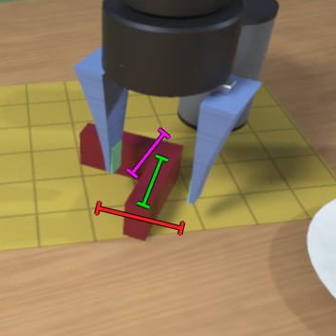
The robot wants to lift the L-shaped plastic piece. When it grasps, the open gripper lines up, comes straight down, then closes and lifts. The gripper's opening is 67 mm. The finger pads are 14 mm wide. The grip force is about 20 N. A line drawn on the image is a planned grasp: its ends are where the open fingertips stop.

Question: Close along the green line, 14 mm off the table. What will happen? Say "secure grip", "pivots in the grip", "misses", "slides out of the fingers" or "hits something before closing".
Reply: hits something before closing
